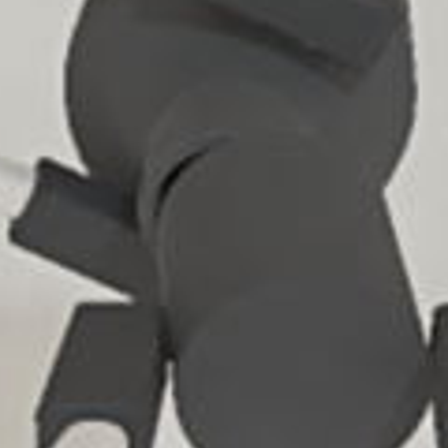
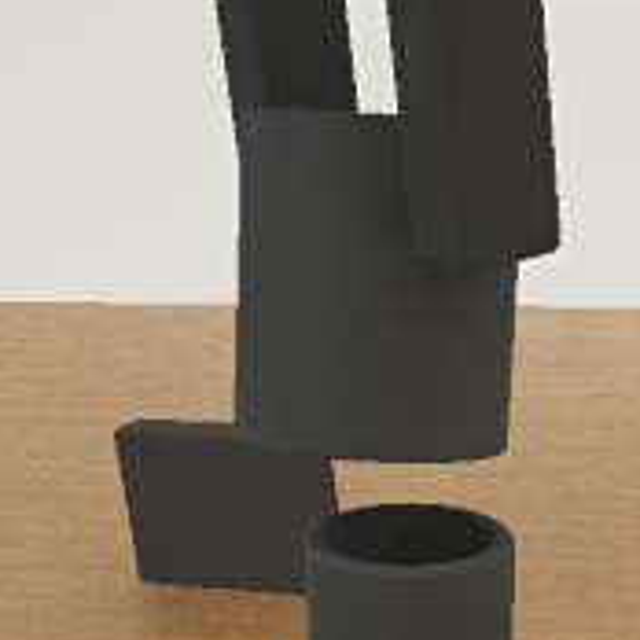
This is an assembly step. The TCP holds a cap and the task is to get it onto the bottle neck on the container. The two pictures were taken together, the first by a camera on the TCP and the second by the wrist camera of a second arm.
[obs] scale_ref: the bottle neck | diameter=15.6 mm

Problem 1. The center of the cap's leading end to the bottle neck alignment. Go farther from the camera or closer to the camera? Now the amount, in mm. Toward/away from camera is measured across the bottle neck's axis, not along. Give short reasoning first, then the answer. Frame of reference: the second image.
The second image: leading end at (370, 444), bottle neck at (409, 535)
The first image: leading end at (273, 232), bottle neck at (224, 214)
Let g be the gap along the axis, d the offset away from the second image's camera, and s the offset to the right in the second image
s ≈ -2.9 mm
In the second image it looks 6.8 mm out along the axis: 0.94 g + 0.34 d = 6.8
In the first image it looks 4.4 mm across the axis (right is positive): 0.94 d - 0.34 s = 4.4
Solving: g = 5.9 mm, d = 3.6 mm
Answer: 3.6 mm closer
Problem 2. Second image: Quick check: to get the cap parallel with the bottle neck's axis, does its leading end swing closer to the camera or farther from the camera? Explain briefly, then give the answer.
If it were straight, the cap would be seen about 73° from end-on
It's seen about 83° from end-on
Its tail end leans 83 - 73 = 10° farther from the camera, so its leading end points closer to the camera
Answer: farther
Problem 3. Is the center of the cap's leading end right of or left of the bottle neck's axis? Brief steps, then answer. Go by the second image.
Leading end at (370, 444), bottle neck at (409, 535)
Gap along the axis ≈ 5.9 mm
Pushed straight on, it lands at (371, 519)
Its miss has a component of 38.6 px left
Scale that way ≈ 13.34 px/mm
Offset = 38.6 / 13.34 = 2.9 mm
Answer: left
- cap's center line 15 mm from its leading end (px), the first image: (292, 328)
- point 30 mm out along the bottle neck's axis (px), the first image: (204, 370)
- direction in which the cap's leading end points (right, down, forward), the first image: [-0.11, -0.53, 0.84]
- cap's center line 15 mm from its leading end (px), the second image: (379, 237)
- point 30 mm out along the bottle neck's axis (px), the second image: (408, 117)
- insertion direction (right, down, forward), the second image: [0.00, 0.90, 0.43]
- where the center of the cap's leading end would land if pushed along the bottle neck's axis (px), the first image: (275, 205)
